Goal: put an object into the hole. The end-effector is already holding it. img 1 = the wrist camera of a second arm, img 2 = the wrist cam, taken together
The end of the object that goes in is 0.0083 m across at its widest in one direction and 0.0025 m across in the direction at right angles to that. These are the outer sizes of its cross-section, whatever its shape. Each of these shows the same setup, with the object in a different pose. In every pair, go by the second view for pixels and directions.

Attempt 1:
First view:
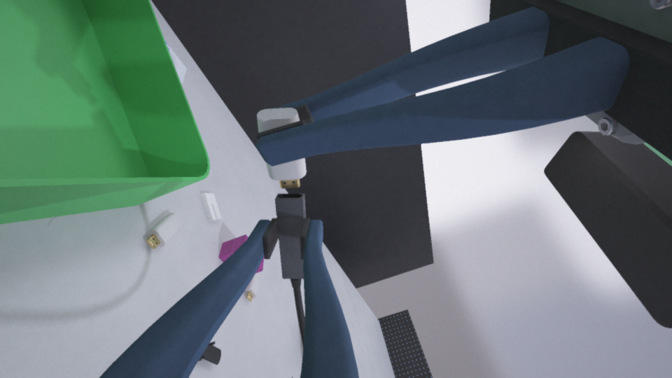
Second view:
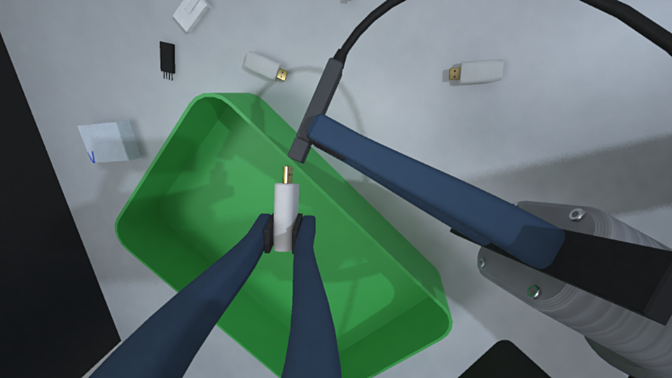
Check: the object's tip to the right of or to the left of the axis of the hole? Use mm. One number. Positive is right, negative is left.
-2
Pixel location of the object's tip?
[288, 166]

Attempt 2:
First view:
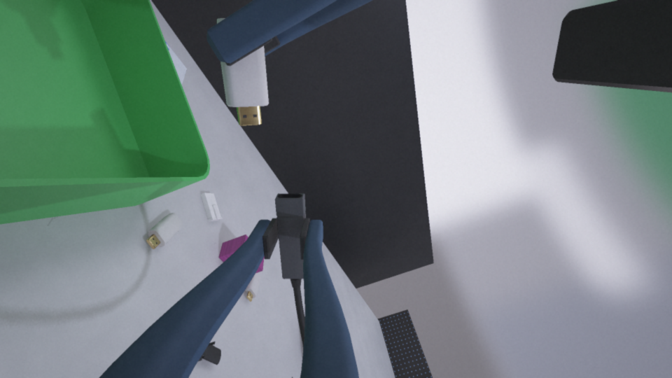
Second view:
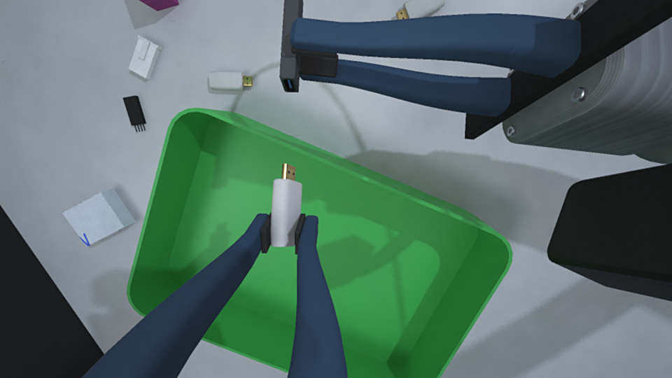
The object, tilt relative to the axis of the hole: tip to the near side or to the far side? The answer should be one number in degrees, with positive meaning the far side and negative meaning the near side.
0
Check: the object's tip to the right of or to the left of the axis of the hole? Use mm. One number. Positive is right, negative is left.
2
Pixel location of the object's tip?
[289, 165]

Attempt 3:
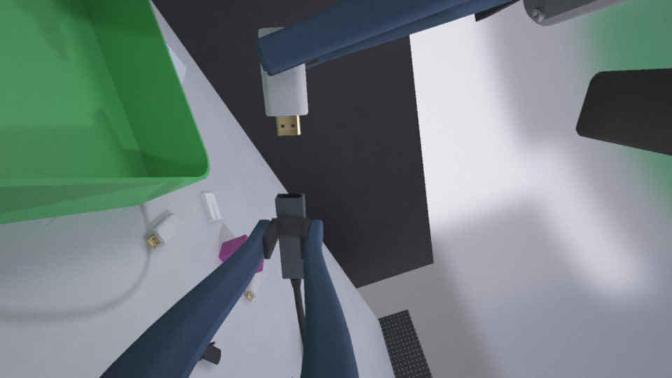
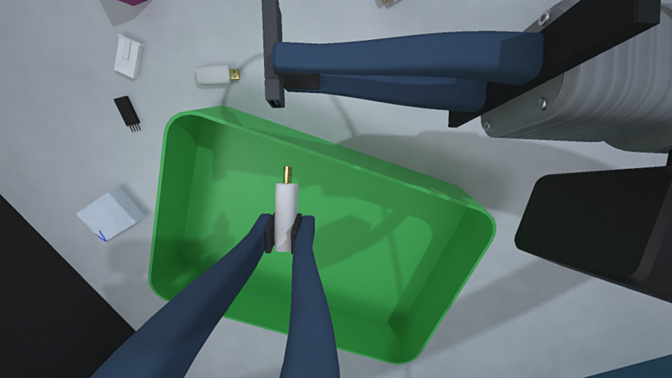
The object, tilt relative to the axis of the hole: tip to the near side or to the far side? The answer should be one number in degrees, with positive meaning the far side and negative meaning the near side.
-3
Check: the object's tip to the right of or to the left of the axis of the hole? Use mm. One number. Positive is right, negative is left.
4
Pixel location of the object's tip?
[288, 166]
